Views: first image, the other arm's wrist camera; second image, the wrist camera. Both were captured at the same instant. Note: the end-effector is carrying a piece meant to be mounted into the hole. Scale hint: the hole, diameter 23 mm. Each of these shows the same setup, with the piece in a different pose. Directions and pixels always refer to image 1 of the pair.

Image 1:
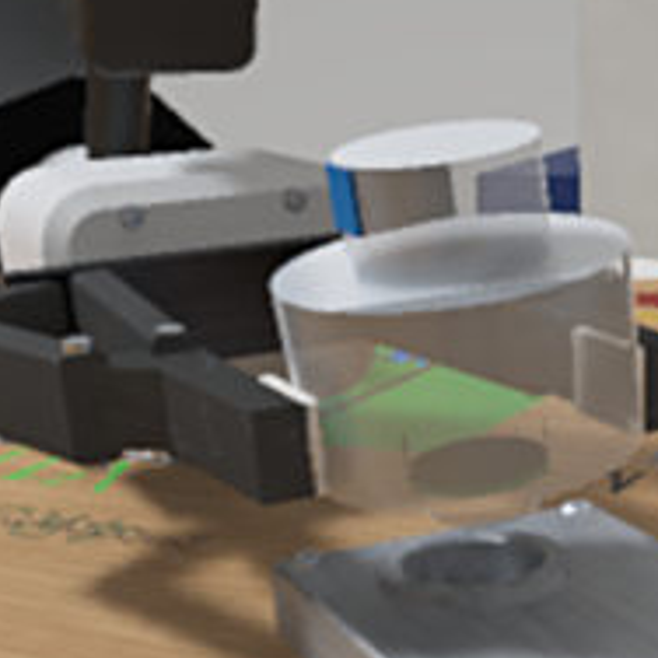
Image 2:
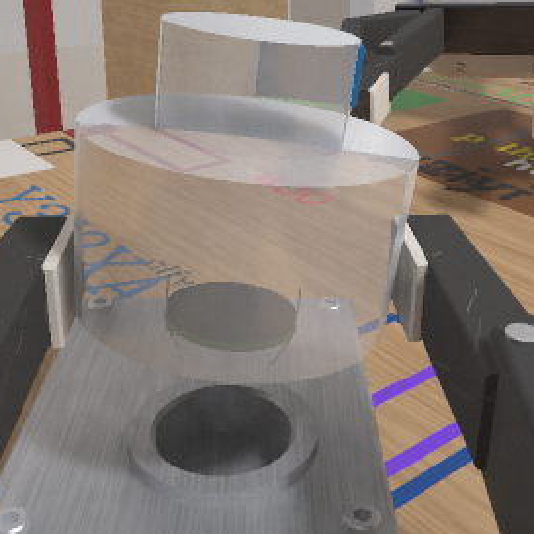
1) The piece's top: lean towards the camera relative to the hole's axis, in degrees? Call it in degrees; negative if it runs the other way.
4

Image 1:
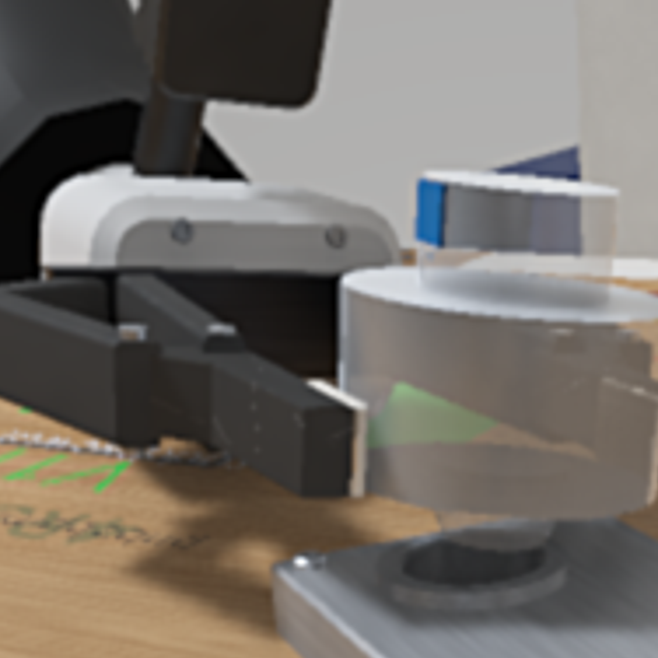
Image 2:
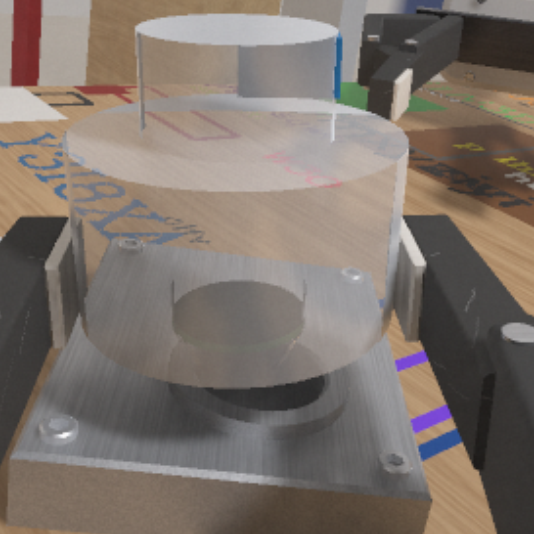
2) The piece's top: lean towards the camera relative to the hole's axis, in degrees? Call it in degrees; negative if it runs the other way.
-3

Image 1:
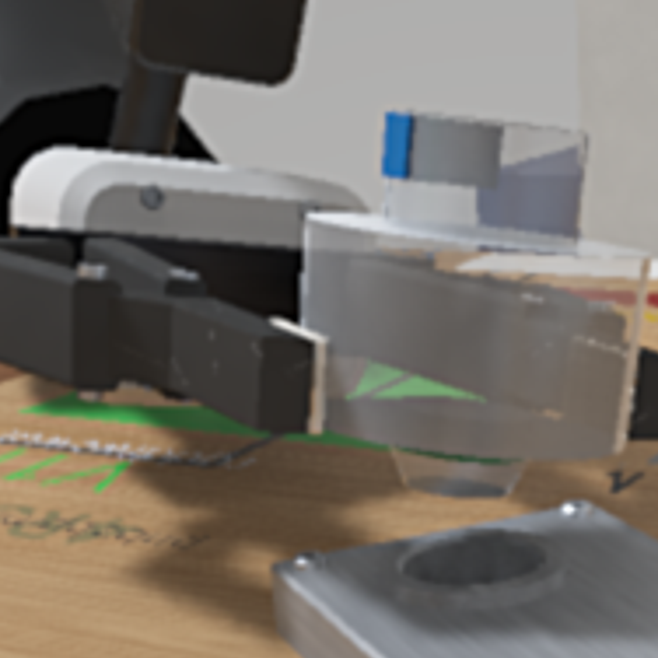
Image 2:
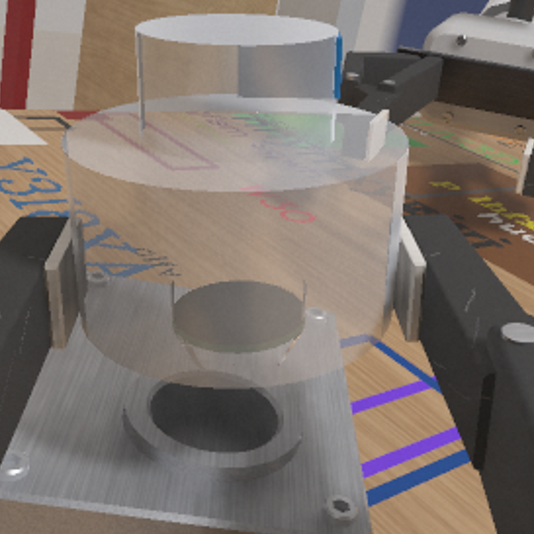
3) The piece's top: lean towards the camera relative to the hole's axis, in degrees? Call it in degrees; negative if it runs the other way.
-6
